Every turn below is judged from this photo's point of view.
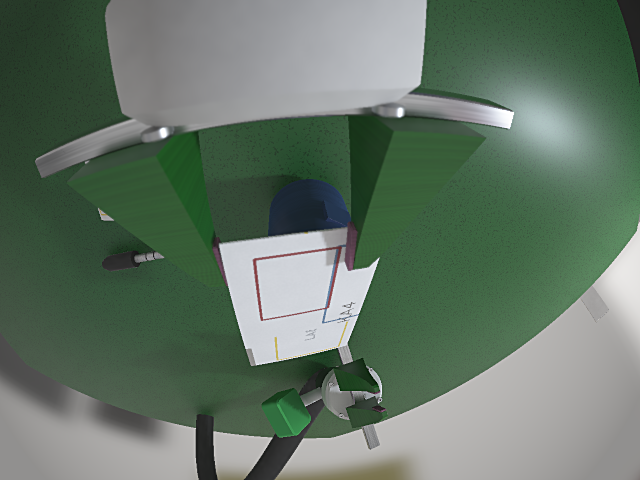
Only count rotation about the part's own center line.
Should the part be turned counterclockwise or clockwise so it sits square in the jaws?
clockwise
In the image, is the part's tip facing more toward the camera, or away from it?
away
